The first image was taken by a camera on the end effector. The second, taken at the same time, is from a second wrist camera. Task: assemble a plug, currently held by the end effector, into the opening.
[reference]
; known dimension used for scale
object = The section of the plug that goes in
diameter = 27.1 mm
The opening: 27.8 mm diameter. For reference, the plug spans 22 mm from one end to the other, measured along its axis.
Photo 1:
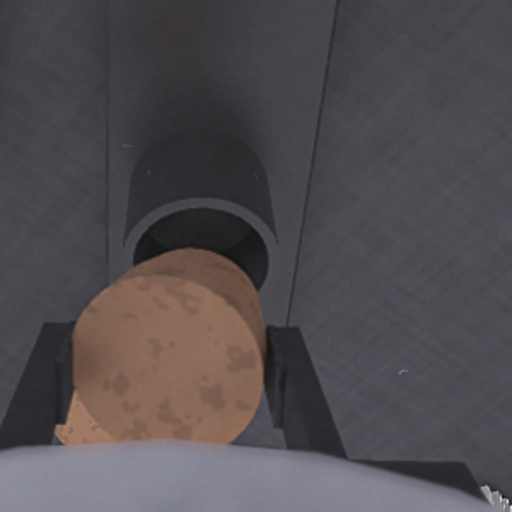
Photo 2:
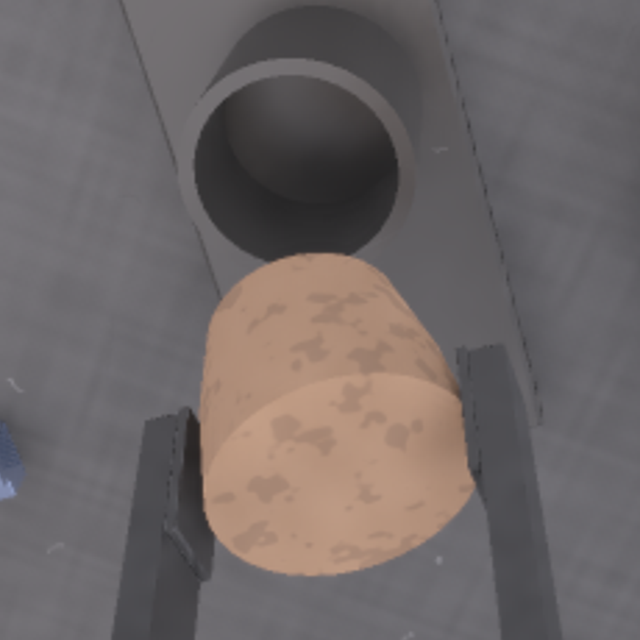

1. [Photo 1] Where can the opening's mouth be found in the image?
(200, 264)

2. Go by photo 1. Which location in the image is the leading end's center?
(194, 312)

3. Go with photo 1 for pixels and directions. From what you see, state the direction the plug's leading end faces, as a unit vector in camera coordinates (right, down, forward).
[0.22, -0.25, 0.94]

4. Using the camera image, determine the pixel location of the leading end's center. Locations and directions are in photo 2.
(305, 331)

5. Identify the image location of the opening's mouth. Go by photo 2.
(295, 173)

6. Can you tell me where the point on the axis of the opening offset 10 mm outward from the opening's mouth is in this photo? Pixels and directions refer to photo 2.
(285, 203)

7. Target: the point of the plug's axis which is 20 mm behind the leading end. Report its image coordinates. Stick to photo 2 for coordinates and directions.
(342, 463)

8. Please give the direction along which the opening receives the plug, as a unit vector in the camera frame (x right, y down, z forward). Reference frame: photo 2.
[0.10, -0.32, 0.94]

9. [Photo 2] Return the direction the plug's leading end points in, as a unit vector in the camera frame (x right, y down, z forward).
[-0.20, -0.52, 0.83]

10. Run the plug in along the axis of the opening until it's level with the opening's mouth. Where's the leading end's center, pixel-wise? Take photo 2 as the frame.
(329, 234)

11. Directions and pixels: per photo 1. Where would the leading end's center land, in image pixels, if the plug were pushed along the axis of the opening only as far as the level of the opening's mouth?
(193, 225)

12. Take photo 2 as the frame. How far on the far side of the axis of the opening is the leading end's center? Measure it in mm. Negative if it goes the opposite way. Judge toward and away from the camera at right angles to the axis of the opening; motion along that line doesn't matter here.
7

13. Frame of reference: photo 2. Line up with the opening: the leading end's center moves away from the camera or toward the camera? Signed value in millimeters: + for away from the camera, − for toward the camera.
-7

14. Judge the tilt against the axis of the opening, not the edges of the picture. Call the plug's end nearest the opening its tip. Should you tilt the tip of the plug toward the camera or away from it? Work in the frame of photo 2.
away

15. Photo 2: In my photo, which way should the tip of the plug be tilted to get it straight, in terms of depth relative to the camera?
Away from the camera

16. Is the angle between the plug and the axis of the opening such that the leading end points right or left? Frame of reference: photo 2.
left

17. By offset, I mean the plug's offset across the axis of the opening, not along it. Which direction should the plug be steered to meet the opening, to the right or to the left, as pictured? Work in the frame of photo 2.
It should be steered to the left.

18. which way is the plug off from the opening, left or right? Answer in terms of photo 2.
right

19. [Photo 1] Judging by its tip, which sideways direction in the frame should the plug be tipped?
Left

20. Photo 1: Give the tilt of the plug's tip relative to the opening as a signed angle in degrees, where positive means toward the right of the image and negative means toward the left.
+11.7°

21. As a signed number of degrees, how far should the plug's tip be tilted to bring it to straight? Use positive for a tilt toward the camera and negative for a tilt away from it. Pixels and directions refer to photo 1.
+18.4°

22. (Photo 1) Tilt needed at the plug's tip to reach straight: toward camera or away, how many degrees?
Toward, 18.4°
